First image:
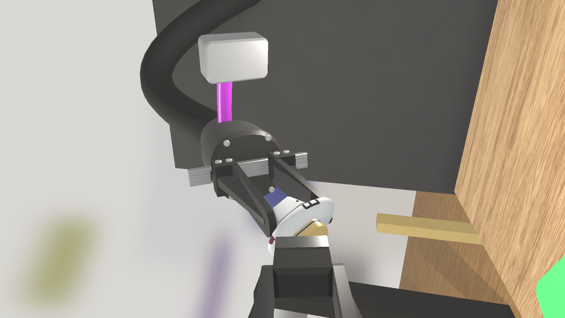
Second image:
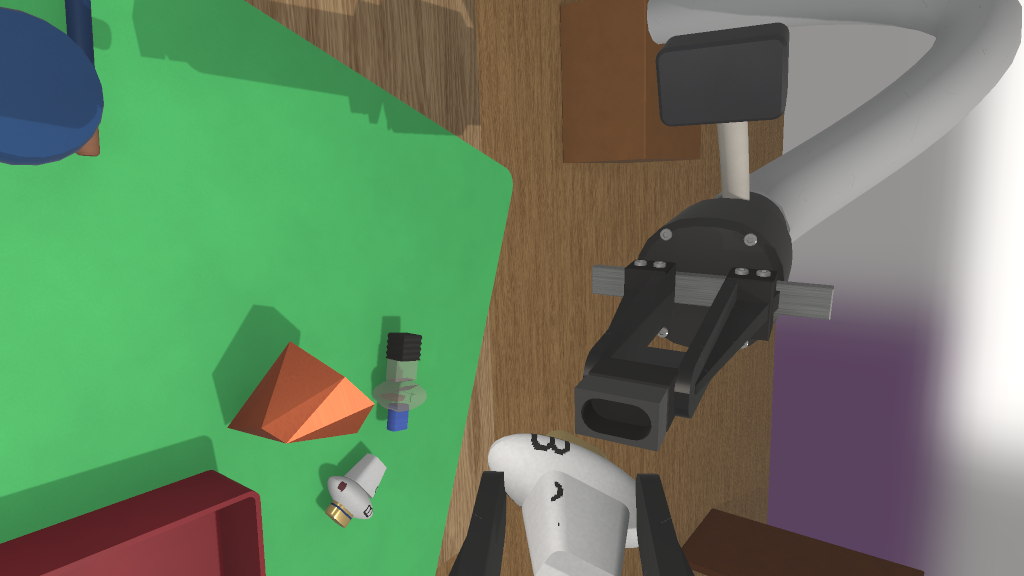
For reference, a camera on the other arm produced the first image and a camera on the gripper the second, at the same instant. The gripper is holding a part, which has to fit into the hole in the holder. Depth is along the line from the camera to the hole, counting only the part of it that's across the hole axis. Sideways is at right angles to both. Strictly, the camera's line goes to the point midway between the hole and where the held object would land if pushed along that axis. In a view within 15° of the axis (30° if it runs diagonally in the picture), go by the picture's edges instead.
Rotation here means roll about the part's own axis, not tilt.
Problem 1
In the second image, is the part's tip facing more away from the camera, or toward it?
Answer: Away
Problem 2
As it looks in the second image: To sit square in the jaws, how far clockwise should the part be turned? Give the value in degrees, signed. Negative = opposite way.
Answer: -31
